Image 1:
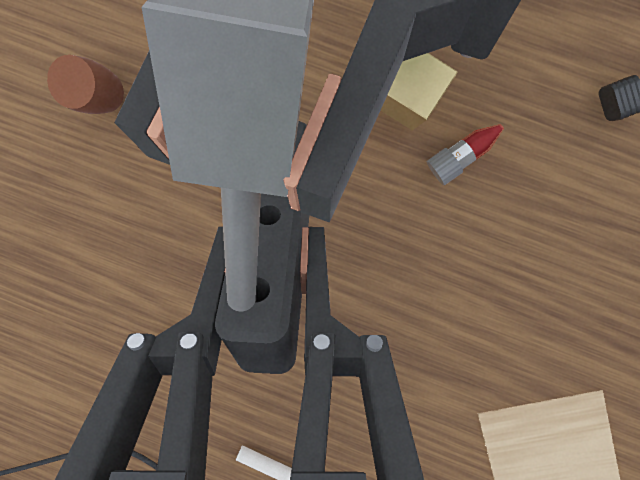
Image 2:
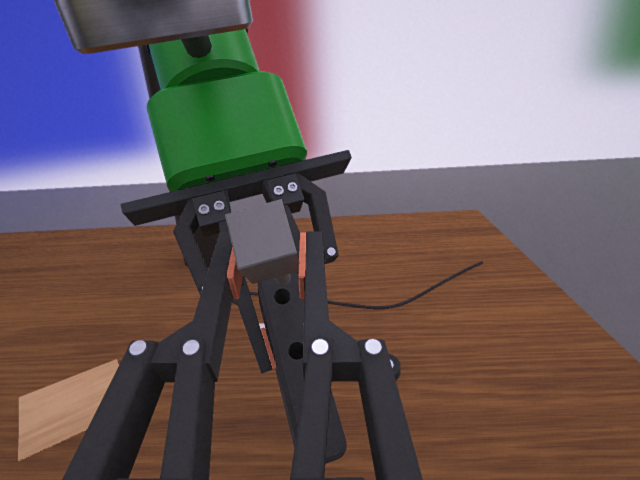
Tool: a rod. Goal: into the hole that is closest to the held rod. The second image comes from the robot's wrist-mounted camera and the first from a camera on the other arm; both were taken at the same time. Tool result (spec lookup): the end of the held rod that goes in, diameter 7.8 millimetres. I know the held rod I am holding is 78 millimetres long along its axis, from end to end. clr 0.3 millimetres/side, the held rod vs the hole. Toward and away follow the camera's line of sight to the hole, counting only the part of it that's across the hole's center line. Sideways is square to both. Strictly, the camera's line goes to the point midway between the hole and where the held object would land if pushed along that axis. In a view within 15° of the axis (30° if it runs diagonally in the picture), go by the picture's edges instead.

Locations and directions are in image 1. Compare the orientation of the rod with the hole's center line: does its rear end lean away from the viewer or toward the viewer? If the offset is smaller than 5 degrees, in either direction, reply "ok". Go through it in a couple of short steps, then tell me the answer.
If it were straight, the rod would be seen about 27° from end-on
It's seen about 30° from end-on
Its rear end leans 30 - 27 = 3° away from the viewer, so its tip points toward the viewer
So: ok

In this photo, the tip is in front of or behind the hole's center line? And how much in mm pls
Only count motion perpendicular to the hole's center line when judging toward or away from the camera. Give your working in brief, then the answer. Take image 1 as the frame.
Image 1: tip at x=241, y=298, hole at x=256, y=289
Image 2: tip at x=283, y=278, hole at x=282, y=296
Let g be the gap along the axis, d the offset away from image 1's camera, and s the offset to the right in image 1
s ≈ -4.9 mm
In image 1 it looks -1.0 mm out along the axis: 0.46 g + 0.89 d + 0.04 s = -1.0
In image 2 it looks 9.0 mm out along the axis: 0.28 g - 0.66 d - 0.7 s = 9.0
Solving: g = 8.0 mm, d = -5.0 mm
So: In front, 5.0 mm

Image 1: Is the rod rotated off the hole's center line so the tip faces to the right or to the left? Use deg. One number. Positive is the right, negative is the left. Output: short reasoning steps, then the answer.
Tip at x=241, y=298
50 mm back along its center line: x=241, y=159
If it were straight, that would be at x=190, y=178
The difference has a component of 54.2 px to the right
At about 5.75 px/mm, that's 54.2 / 5.75 = 9.4 mm
Its rear end leans asin(9.4 / 50) = 11° that way, so its tip points to the left
So: -11
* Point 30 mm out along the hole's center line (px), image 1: x=238, y=235
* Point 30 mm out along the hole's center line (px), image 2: x=284, y=277
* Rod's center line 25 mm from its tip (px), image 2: x=278, y=268
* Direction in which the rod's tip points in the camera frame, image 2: [0.00, 0.27, 0.96]
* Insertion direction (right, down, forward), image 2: [-0.11, 0.41, 0.90]
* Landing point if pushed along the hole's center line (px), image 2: x=282, y=283
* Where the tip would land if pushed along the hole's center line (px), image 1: x=246, y=310
